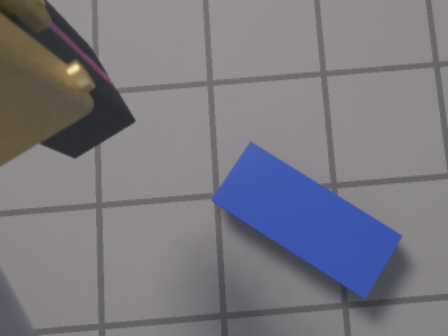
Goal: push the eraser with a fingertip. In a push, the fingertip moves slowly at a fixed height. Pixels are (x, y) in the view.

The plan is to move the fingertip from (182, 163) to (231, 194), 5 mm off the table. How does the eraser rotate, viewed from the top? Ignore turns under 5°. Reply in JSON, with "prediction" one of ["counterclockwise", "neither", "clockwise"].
{"prediction": "neither"}
